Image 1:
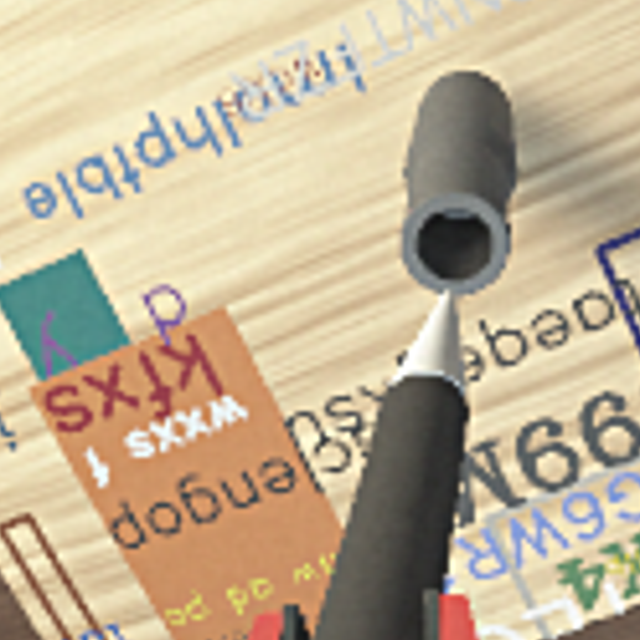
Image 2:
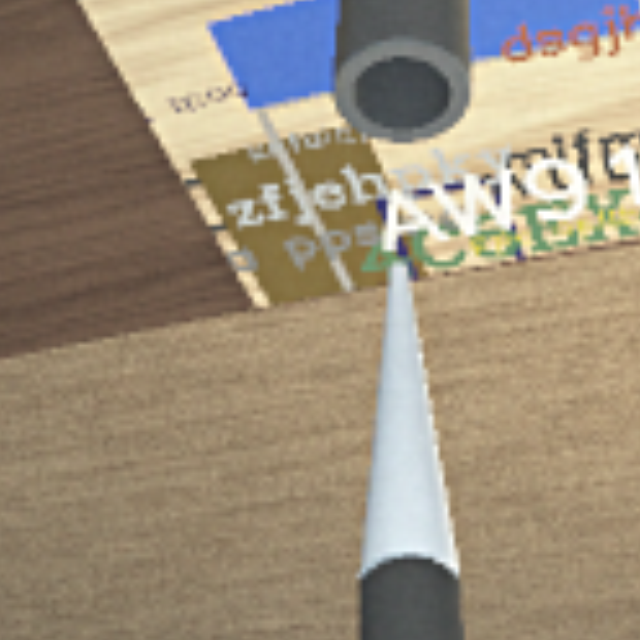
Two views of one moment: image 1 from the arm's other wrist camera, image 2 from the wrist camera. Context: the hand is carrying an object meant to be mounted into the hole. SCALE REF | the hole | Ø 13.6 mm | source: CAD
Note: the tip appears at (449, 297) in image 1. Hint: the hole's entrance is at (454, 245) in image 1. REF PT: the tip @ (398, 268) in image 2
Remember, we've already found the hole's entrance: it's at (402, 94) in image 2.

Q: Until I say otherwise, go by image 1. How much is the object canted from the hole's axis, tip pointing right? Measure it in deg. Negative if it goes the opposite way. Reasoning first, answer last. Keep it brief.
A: Tip at (449, 297)
50 mm back along its center line: (421, 428)
If it were straight, that would be at (437, 426)
The difference has a component of 15.9 px left
At about 8.45 px/mm, that's 15.9 / 8.45 = 1.9 mm
Its rear end leans asin(1.9 / 50) = 2° that way, so its tip points right
Final answer: +2
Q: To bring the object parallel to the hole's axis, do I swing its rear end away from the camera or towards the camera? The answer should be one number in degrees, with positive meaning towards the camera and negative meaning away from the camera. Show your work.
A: If it were straight, the object would be seen about 18° from end-on
It's seen about 19° from end-on
Its rear end leans 19 - 18 = 1° away from the camera, so its tip points towards the camera
Final answer: +1
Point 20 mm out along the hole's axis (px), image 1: (452, 278)
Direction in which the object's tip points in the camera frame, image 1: [0.11, -0.18, 0.98]
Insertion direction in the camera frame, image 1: [0.07, -0.17, 0.98]
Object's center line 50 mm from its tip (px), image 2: (411, 625)
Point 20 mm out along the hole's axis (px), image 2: (399, 194)
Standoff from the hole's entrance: 32.5 mm
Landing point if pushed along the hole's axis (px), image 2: (402, 98)
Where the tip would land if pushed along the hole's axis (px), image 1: (454, 240)
